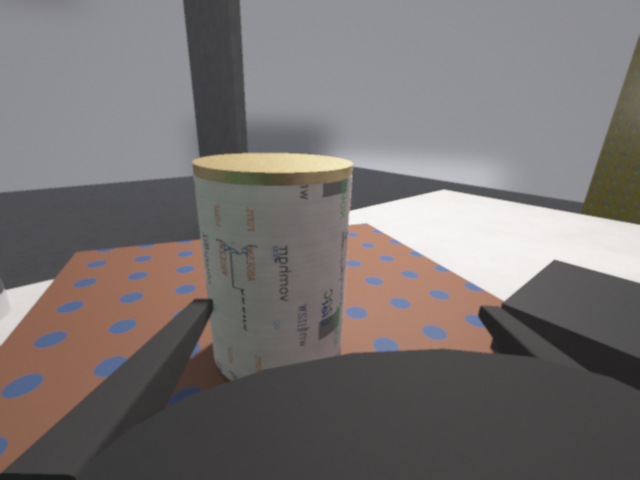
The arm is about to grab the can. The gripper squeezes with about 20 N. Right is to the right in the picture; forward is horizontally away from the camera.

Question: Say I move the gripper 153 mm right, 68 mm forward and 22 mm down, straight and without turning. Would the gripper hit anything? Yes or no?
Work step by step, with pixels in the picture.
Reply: Path of the gripper's tip: (346, 307) to (604, 280)
Height above the table: 71 mm to 48 mm
Nothing is in the way.
Answer: No

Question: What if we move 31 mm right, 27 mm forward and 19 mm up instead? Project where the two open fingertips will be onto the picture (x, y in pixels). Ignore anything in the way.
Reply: (309, 225) and (533, 231)

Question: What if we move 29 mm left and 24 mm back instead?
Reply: (69, 352) and (410, 360)

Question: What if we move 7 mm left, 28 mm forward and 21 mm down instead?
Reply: (222, 310) and (422, 315)
